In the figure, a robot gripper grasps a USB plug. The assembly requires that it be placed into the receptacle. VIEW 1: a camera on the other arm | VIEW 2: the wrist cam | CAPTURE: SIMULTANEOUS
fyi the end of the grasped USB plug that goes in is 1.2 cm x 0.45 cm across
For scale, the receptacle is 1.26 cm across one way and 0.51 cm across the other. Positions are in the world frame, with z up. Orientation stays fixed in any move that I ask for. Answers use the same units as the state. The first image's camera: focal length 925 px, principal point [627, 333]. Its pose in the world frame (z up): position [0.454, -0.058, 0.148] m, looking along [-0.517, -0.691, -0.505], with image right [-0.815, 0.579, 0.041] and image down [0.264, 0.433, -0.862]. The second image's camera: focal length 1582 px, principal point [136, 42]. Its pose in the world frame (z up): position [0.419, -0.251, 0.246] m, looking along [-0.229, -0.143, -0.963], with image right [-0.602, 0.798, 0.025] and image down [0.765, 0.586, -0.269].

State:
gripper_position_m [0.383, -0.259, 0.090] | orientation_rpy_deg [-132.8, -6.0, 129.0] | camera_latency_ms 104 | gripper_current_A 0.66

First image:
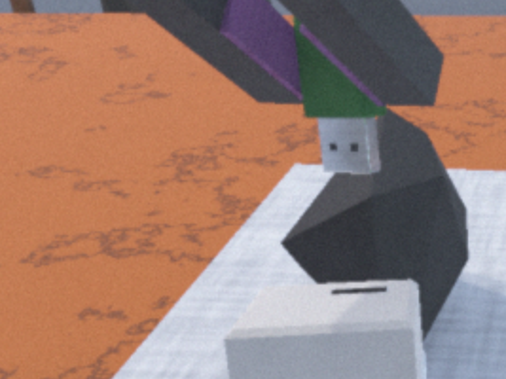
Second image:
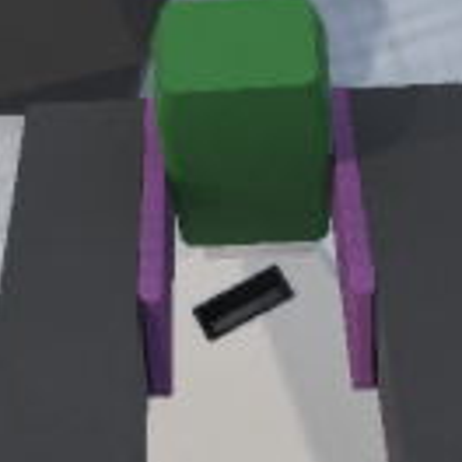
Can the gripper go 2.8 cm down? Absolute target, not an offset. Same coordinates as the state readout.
[0.383, -0.259, 0.062]
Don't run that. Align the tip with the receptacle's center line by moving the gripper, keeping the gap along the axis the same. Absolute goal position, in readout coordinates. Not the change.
[0.383, -0.262, 0.089]
